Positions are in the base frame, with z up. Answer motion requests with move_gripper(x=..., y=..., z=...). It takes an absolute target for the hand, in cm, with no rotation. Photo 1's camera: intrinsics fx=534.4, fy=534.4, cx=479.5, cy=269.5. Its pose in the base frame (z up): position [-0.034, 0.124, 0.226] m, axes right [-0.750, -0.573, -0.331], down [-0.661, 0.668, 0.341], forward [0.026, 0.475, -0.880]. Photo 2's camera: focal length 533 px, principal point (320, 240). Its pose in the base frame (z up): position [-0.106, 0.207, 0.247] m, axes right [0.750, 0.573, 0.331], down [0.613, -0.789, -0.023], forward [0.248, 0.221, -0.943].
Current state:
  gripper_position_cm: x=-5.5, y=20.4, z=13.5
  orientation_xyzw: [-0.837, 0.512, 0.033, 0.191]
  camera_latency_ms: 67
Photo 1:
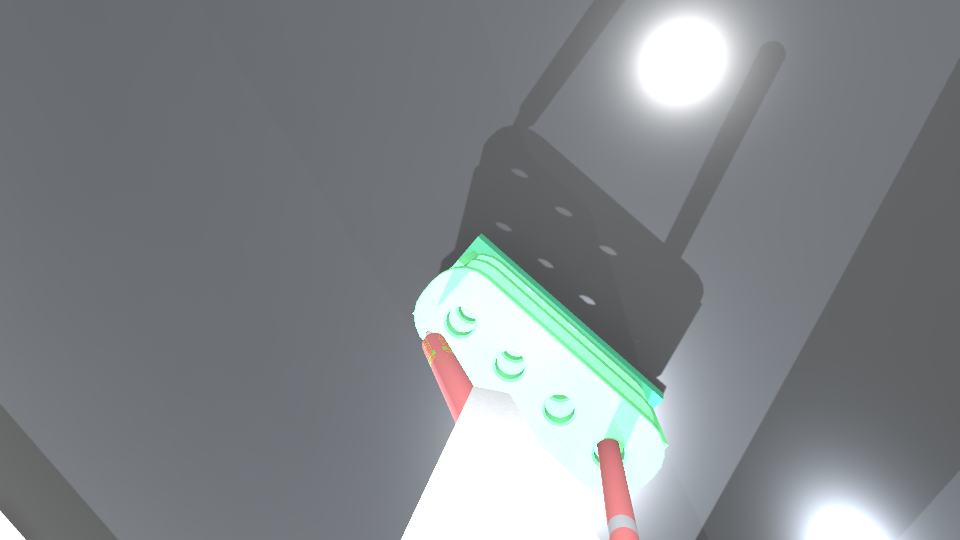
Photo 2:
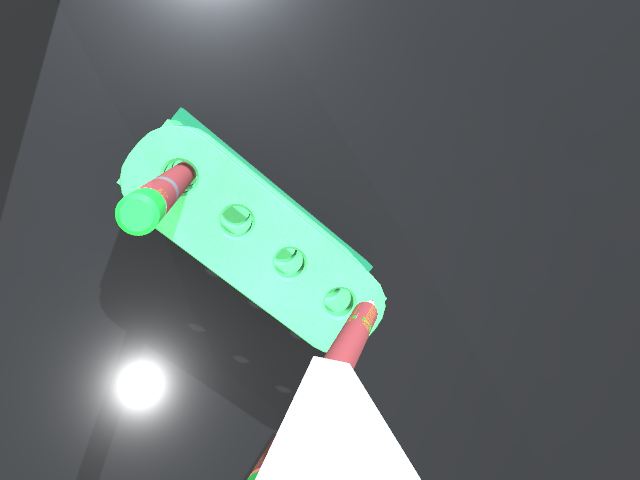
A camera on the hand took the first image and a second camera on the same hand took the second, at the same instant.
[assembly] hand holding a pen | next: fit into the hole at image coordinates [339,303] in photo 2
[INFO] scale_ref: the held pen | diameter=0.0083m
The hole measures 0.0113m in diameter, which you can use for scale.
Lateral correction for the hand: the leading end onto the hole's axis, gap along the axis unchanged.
move_gripper(x=-6.2, y=19.5, z=13.2)
